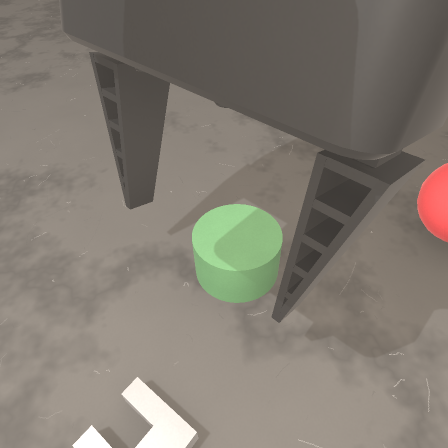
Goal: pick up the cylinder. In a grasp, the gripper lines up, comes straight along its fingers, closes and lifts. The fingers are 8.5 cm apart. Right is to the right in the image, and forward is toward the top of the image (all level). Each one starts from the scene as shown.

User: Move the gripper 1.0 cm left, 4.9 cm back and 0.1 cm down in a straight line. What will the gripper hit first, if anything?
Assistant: Nothing

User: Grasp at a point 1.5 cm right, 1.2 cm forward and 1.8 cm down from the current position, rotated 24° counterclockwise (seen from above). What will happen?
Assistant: It's held firmly, and lifts cleanly.

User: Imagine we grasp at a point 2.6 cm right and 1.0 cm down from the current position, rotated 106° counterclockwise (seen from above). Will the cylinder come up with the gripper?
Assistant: Yes

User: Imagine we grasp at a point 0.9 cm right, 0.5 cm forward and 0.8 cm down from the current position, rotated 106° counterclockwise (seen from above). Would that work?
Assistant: Yes.

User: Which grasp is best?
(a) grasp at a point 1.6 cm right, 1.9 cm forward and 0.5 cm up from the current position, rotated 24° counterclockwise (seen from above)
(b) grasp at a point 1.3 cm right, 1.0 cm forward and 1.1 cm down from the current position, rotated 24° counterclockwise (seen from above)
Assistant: (b)

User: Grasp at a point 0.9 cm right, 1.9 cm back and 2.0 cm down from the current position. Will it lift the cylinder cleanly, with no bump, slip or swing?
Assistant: No.

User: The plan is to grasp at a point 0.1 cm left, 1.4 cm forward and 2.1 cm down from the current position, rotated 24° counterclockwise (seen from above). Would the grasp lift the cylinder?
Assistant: Yes.

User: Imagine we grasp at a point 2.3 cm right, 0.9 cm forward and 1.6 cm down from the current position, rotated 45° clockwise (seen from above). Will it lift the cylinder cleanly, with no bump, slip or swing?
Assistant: Yes
